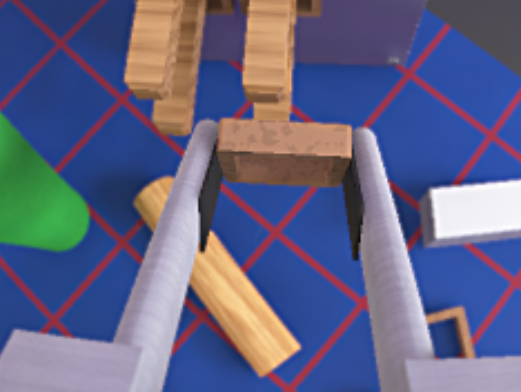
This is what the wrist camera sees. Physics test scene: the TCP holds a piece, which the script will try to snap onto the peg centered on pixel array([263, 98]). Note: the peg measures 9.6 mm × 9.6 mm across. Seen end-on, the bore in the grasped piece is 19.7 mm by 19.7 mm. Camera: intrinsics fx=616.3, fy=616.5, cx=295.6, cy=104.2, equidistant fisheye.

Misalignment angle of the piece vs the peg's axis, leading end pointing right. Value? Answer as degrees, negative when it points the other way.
0.0
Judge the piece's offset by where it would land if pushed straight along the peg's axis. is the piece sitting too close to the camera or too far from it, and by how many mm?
too close to the camera, 11 mm
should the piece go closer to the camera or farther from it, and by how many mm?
farther from the camera, 11 mm
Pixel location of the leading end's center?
(284, 140)
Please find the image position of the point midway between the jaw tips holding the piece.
(284, 145)
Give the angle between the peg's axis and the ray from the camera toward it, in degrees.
68.8
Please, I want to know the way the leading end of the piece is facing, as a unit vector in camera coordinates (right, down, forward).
[0.04, -0.93, 0.35]
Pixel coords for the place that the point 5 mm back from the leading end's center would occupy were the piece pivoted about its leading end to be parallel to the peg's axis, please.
(283, 163)
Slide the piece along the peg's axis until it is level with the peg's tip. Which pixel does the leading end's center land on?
(287, 81)
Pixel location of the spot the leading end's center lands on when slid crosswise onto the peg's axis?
(260, 153)
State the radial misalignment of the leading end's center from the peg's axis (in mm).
12
